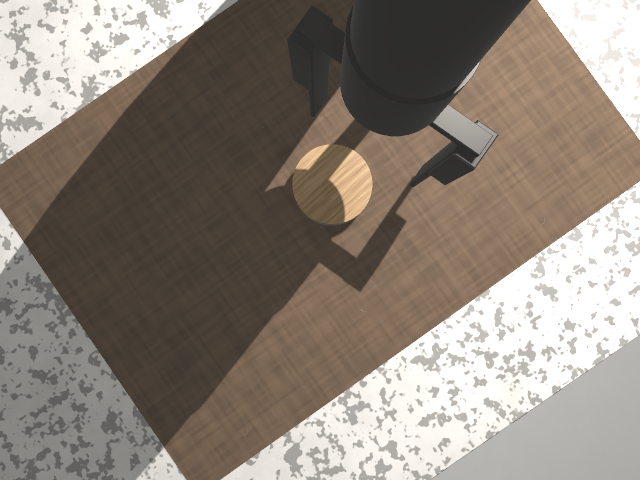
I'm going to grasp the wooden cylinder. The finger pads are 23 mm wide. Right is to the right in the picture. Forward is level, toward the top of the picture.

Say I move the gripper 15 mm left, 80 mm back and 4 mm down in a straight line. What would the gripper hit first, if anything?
The wooden cylinder
